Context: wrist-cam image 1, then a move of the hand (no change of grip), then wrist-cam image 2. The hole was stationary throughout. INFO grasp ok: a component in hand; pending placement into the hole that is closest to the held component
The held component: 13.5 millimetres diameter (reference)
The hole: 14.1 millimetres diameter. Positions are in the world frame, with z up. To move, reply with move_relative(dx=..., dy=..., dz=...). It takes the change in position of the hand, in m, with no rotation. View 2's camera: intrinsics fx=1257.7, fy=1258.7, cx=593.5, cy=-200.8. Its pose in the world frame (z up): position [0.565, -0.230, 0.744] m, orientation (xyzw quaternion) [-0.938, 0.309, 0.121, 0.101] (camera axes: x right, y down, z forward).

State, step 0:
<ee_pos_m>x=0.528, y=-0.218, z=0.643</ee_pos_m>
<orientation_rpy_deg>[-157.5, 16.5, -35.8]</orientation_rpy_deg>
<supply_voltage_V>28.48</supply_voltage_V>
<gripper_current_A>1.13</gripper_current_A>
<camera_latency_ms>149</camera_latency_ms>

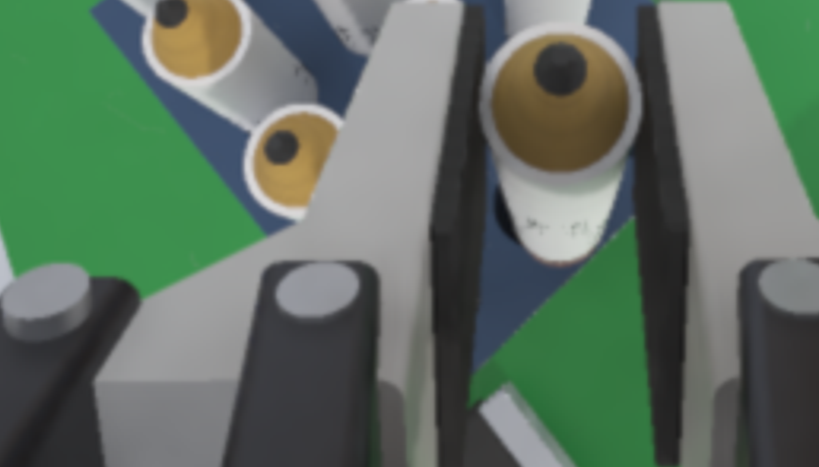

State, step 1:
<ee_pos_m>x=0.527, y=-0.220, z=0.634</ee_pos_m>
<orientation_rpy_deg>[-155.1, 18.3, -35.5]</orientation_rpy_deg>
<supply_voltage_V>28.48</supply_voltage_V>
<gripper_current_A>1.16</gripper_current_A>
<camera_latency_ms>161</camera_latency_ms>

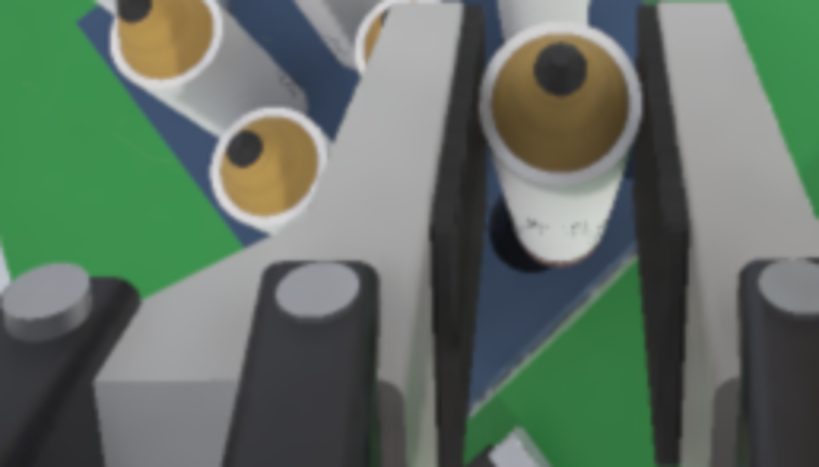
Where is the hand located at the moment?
x=0.527, y=-0.220, z=0.634
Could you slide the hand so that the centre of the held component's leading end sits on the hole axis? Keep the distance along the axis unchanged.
move_relative(dx=-0.004, dy=0.002, dz=0.001)
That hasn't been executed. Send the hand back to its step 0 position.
move_relative(dx=0.001, dy=0.002, dz=0.009)
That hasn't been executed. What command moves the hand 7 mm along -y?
move_relative(dx=0.000, dy=-0.007, dz=0.000)
